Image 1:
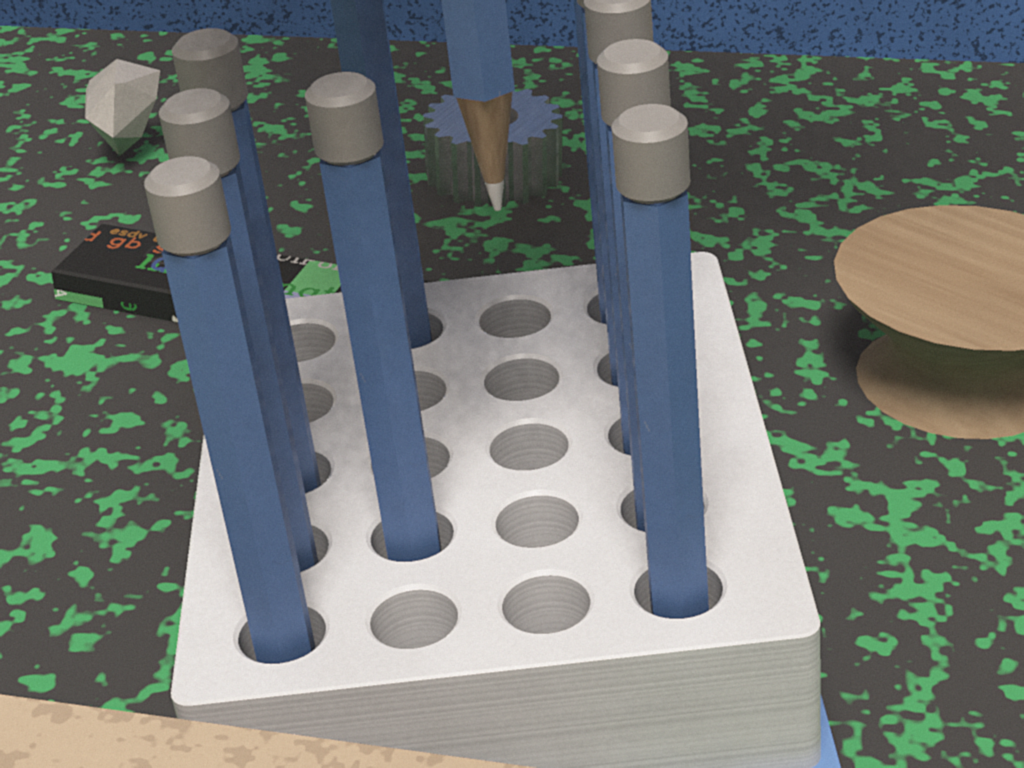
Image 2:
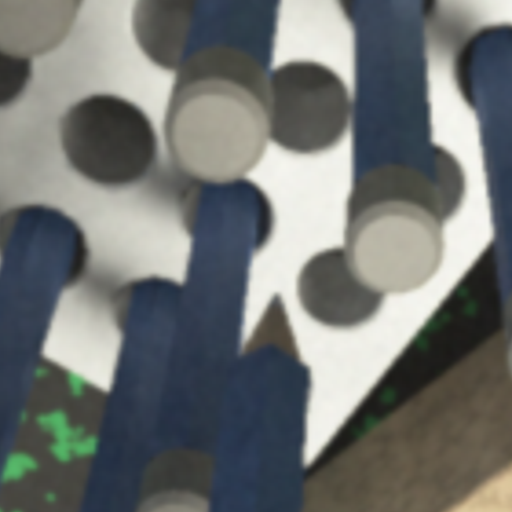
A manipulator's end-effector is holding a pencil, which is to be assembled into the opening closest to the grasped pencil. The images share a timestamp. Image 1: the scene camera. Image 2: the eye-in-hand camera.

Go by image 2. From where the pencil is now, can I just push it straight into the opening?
Yes. It's lined up and straight, so push it straight in.
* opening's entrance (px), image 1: (536, 518)
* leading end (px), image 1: (497, 208)
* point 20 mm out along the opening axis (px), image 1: (525, 416)
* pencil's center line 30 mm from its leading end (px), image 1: (475, 14)
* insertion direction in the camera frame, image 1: [0.10, 0.82, 0.57]
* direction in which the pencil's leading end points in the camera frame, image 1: [0.10, 0.82, 0.57]
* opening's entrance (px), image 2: (303, 109)
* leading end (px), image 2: (277, 296)
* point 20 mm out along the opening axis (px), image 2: (298, 167)
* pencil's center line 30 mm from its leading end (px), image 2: (263, 439)
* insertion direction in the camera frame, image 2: [0.00, -0.63, 0.78]
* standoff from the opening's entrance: 56.1 mm
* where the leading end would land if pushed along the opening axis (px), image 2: (294, 107)
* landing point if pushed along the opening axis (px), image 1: (532, 514)
